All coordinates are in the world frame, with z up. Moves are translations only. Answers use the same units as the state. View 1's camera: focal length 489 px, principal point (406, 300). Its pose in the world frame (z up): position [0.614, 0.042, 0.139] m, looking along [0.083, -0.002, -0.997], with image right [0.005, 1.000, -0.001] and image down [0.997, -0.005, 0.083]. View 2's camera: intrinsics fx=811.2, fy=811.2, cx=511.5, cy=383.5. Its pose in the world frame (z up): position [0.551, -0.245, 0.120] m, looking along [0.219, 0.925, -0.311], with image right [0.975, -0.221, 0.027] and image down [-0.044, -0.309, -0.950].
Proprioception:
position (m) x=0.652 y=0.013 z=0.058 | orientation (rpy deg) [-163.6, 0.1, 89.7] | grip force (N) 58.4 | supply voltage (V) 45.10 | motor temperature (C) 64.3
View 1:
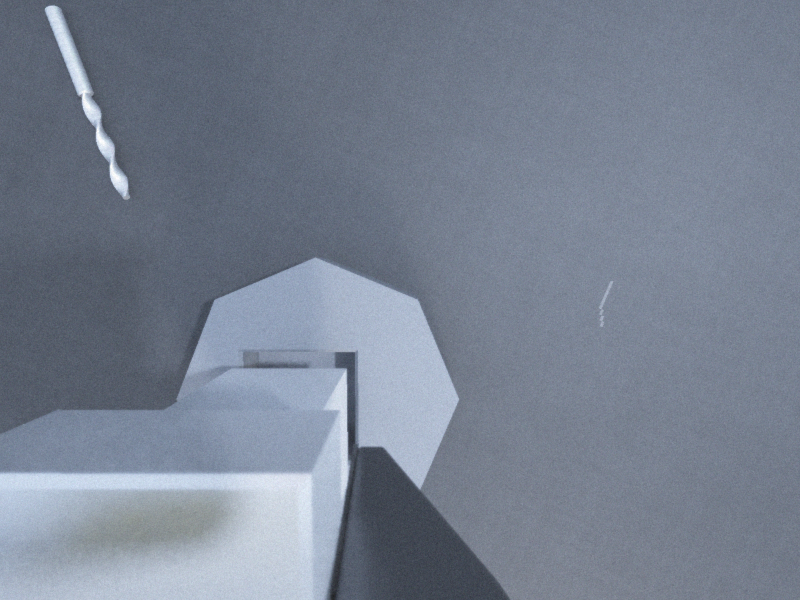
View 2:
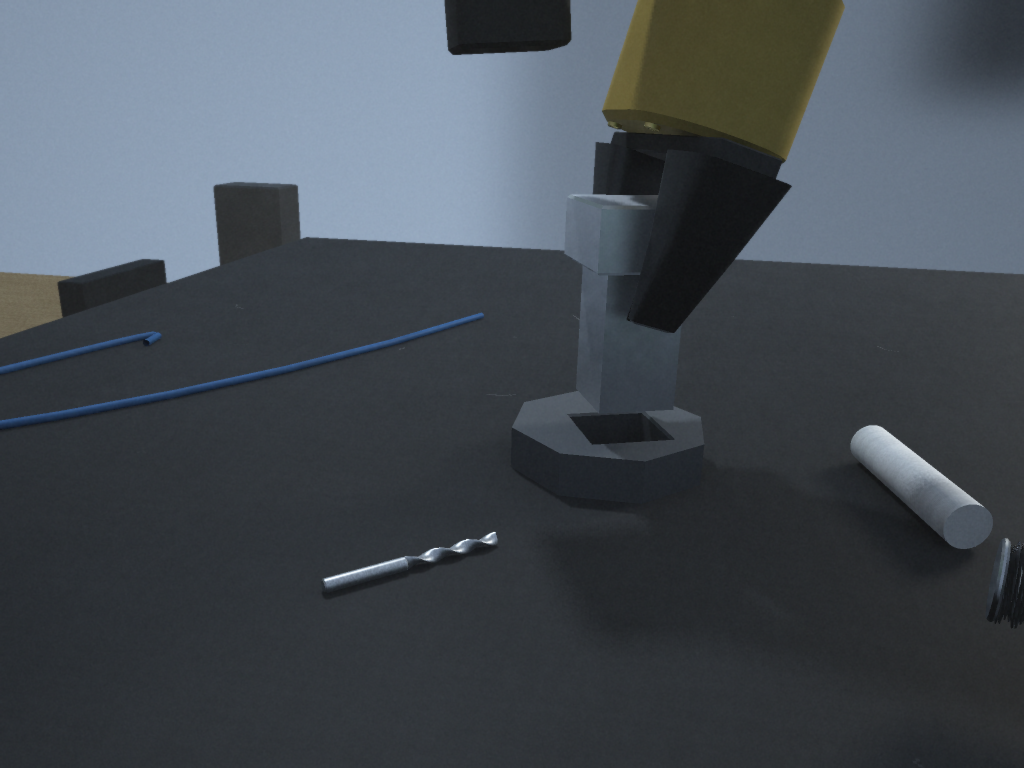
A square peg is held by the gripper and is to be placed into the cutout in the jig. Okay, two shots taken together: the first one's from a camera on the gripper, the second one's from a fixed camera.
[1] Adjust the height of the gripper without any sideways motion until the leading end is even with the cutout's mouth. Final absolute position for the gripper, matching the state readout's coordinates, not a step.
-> x=0.652 y=0.013 z=0.048
